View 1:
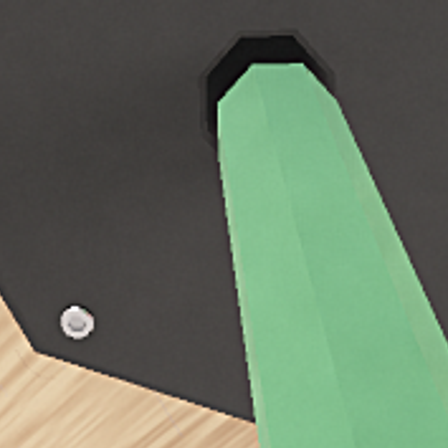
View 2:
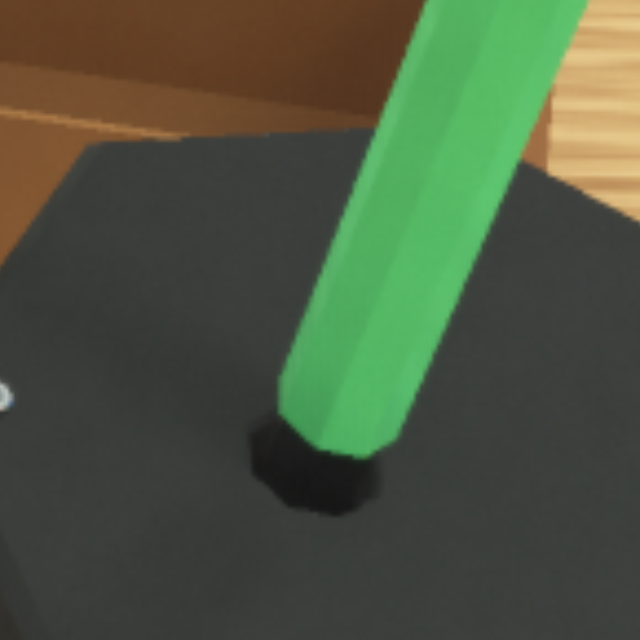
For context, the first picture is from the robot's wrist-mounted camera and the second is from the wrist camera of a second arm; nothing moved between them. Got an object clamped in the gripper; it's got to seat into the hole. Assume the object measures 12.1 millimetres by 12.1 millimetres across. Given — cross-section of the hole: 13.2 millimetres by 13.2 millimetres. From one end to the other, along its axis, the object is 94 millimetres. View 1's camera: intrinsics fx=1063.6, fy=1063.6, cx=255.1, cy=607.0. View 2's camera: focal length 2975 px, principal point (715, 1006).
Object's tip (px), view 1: (277, 128)
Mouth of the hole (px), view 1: (267, 105)
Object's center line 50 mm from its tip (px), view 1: (341, 353)
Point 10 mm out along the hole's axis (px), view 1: (275, 133)
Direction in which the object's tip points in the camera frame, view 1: [-0.07, -0.64, 0.76]
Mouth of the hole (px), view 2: (314, 460)
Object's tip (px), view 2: (338, 409)
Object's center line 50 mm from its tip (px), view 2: (495, 30)
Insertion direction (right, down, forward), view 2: [-0.38, 0.53, 0.76]
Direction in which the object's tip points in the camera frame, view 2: [-0.38, 0.53, 0.76]
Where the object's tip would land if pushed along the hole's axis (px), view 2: (315, 462)
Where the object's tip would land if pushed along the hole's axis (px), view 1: (270, 105)
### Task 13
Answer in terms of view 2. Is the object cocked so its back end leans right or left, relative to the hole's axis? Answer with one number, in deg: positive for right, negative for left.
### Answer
0
